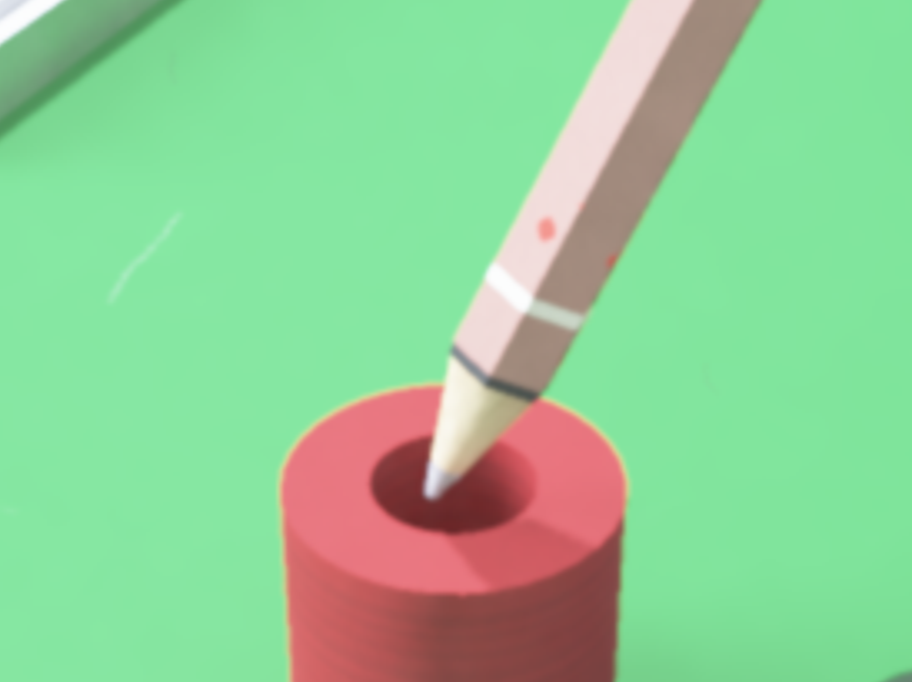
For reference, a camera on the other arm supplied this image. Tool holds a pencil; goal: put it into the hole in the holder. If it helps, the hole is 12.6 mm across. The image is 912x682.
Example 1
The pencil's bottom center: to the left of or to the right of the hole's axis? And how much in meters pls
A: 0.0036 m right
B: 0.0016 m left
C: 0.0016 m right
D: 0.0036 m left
B
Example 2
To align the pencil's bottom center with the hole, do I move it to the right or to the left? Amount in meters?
0.0016 m right
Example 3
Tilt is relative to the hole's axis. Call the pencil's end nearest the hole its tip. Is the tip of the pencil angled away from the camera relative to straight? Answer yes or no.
no
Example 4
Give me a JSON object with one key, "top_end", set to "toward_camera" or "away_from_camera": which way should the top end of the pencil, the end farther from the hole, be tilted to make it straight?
{"top_end": "toward_camera"}
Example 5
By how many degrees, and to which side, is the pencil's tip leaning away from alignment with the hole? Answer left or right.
25.6 degrees, left
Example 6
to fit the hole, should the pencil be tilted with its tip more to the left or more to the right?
right
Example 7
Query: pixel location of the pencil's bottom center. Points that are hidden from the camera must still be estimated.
(431, 494)
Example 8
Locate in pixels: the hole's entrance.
(453, 482)
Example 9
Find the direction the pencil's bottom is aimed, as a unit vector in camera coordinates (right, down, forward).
[-0.44, 0.78, 0.45]
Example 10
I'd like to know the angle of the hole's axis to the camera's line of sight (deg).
53.0
